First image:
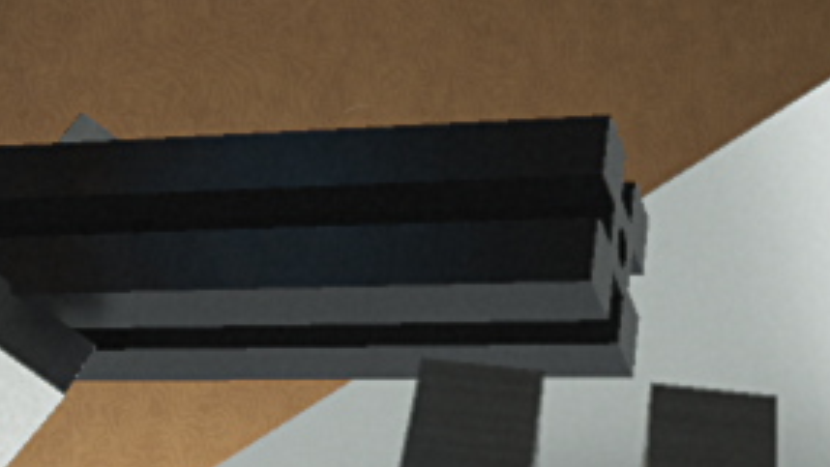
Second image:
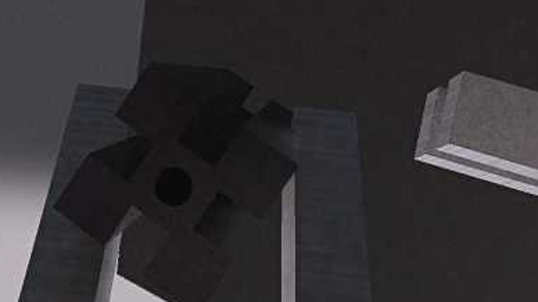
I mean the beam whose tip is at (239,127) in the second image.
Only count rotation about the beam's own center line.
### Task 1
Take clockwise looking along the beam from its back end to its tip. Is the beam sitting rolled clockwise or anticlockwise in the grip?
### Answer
clockwise
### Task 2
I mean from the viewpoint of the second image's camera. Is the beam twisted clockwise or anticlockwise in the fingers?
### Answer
clockwise
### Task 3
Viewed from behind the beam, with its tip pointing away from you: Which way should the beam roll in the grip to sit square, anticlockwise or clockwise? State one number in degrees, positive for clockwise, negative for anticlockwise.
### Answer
-28.6
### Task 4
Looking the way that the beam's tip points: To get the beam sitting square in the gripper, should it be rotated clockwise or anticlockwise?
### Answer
anticlockwise
